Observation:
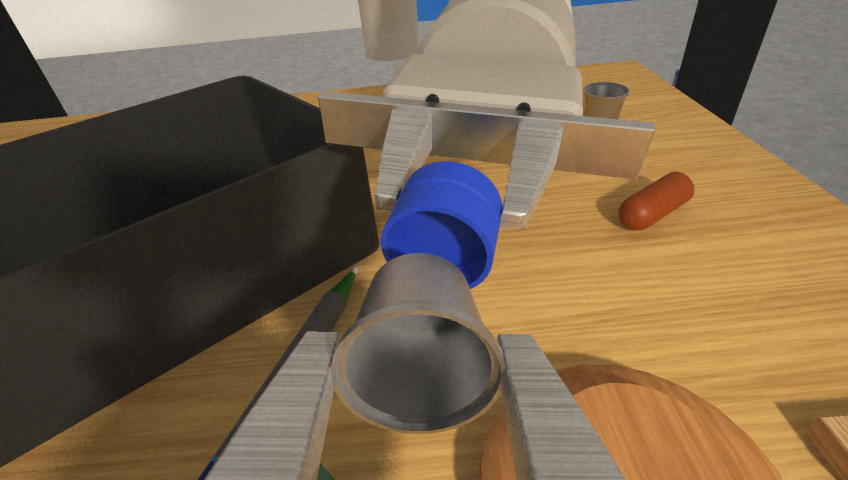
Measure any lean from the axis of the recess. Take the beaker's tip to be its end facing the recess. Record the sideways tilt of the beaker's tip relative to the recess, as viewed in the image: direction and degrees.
Left, 10.8°
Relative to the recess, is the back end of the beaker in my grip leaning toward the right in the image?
Yes
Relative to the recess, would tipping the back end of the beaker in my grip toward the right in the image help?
No
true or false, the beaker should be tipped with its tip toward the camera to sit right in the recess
true
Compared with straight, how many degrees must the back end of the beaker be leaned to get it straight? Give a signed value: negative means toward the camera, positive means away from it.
+13.1°
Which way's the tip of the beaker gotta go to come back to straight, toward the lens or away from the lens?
Toward
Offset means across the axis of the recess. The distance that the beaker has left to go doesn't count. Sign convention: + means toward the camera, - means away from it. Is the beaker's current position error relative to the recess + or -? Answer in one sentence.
The error is +.
